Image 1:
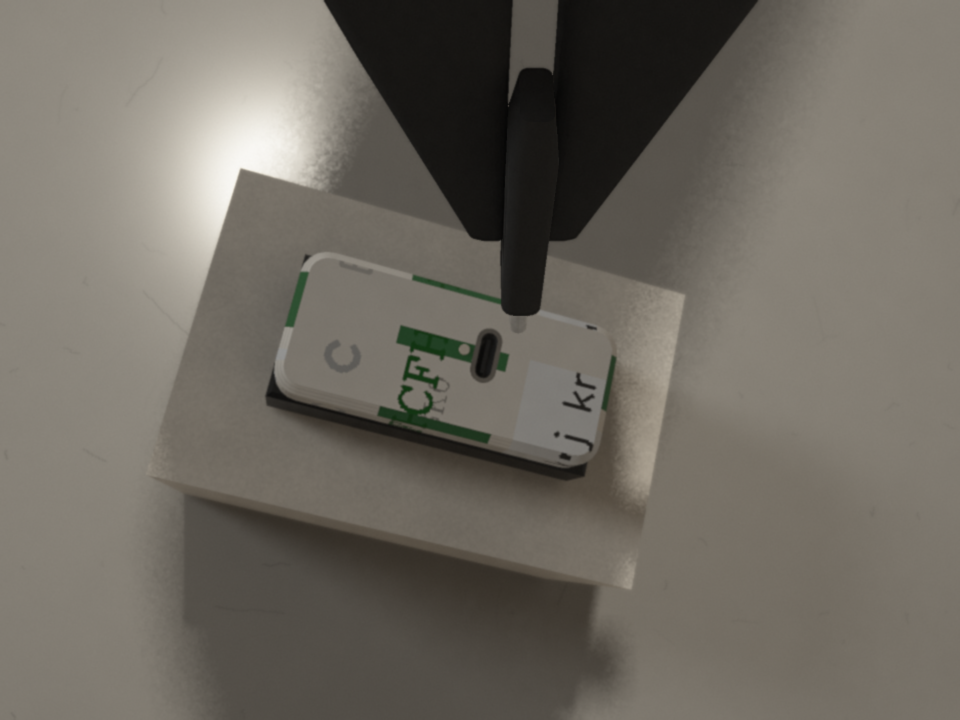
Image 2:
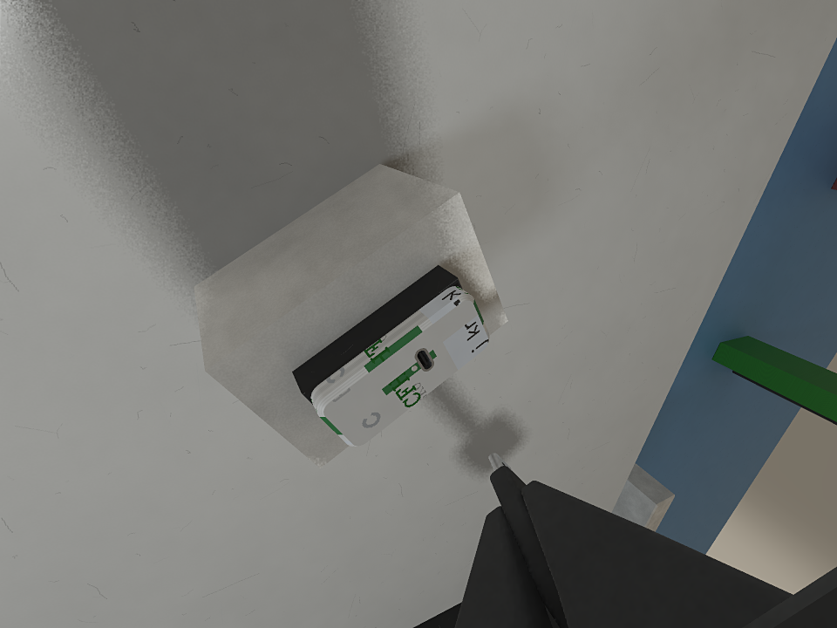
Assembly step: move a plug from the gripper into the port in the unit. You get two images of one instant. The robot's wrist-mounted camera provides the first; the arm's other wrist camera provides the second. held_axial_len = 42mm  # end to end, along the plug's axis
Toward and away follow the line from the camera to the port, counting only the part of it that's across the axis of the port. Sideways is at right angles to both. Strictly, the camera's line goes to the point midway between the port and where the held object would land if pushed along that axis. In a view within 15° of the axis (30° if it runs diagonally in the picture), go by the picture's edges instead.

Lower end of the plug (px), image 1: [517, 309]
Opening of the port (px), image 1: [486, 355]
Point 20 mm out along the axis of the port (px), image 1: [509, 332]
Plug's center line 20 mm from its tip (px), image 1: [525, 223]
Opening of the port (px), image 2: [424, 360]
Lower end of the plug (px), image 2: [499, 462]
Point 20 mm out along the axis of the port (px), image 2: [456, 394]
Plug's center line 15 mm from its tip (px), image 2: [521, 508]
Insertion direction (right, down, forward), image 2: [-0.47, -0.43, 0.77]
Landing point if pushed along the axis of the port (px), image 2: [419, 371]
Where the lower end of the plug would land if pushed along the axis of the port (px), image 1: [464, 364]
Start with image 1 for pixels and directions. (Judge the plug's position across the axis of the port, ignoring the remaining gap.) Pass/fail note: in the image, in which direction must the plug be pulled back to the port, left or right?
Right
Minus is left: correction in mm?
4.3 mm
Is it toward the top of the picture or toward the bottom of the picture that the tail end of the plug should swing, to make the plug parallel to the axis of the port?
Down
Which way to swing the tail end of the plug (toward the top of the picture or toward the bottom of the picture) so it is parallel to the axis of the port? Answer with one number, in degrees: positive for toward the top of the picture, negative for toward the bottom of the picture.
-19
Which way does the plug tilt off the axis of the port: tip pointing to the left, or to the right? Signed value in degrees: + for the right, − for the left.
10
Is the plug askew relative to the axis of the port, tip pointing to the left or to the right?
Right
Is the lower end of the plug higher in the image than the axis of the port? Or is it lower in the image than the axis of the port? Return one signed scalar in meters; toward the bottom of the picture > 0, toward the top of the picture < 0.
0.0020
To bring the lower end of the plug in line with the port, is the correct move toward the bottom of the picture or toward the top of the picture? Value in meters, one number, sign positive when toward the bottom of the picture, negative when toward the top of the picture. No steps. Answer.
-0.0020
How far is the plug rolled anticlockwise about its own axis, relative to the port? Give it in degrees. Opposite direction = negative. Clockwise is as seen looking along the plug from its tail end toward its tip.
11
